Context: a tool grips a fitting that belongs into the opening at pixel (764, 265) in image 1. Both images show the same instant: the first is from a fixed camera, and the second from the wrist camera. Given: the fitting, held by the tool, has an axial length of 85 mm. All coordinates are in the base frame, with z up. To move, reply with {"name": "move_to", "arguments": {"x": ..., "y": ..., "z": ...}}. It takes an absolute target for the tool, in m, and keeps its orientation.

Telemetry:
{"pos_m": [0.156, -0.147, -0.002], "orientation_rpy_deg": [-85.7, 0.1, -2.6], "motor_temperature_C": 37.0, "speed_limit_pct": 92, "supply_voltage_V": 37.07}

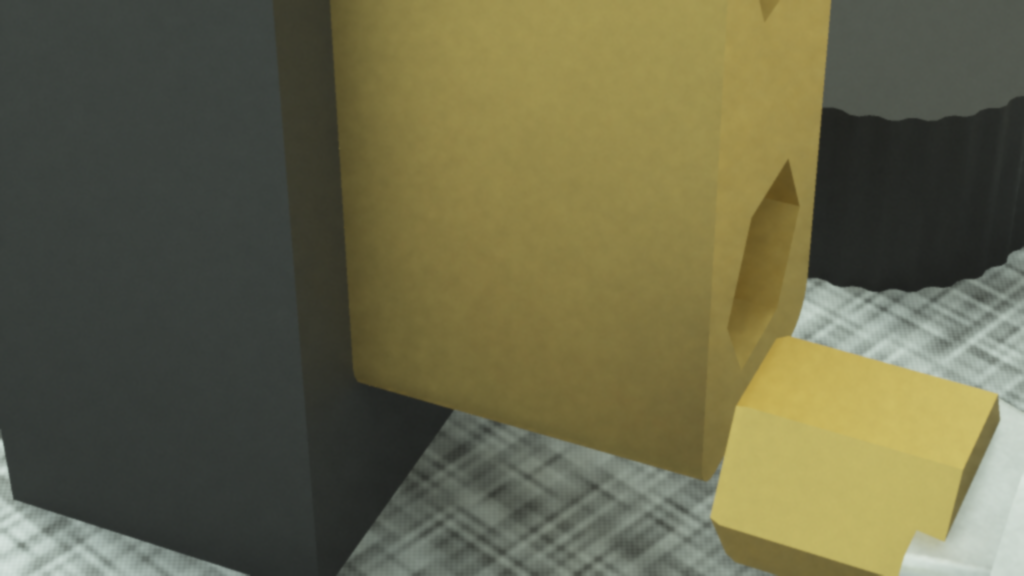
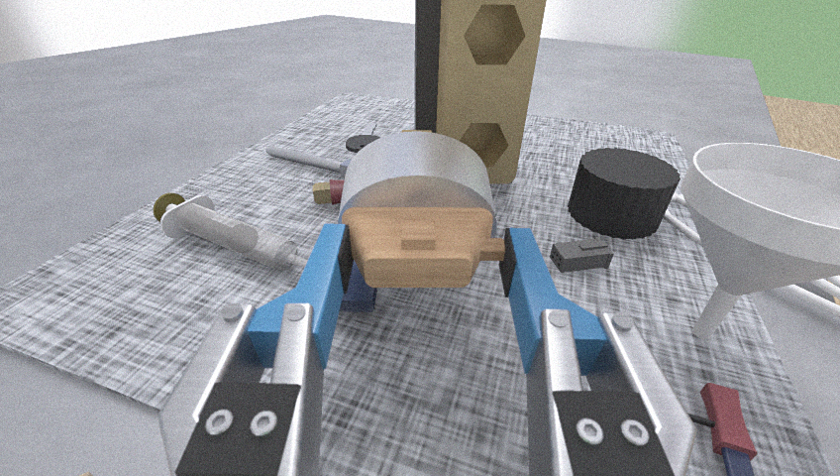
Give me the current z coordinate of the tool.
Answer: -0.002
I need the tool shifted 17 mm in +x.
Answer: {"name": "move_to", "arguments": {"x": 0.173, "y": -0.147, "z": -0.002}}
